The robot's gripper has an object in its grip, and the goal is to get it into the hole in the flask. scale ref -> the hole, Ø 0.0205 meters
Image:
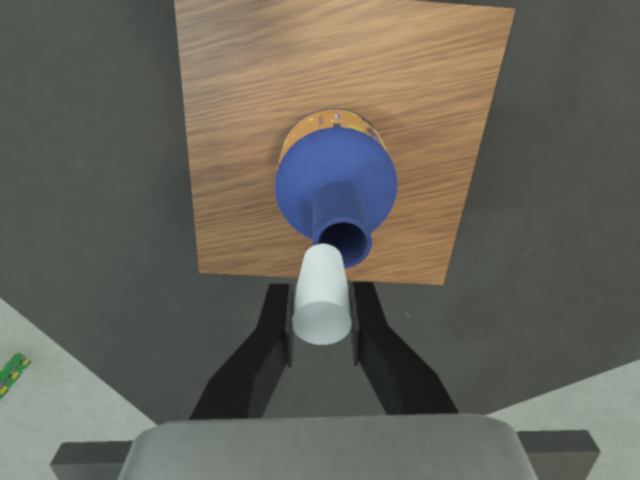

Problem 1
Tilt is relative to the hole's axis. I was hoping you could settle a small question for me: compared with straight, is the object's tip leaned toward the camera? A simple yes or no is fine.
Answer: Yes
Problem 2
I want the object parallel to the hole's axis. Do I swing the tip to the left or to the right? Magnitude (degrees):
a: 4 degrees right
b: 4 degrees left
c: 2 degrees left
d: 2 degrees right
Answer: c
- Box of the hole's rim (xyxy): [318, 222, 366, 264]
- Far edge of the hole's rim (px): [343, 264]
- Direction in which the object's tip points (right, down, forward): [0.02, -0.55, 0.84]
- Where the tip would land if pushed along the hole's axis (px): [322, 257]
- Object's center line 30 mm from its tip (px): [321, 308]
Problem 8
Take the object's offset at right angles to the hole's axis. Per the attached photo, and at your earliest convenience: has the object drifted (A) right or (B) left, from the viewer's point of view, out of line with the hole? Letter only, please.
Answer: B
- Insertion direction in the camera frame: [-0.01, -0.49, 0.87]
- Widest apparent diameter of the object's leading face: 38 px
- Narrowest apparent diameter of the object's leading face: 31 px
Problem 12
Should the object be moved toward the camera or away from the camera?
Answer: toward the camera
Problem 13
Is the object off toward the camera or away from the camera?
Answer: away from the camera
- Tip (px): [322, 259]
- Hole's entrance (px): [342, 243]
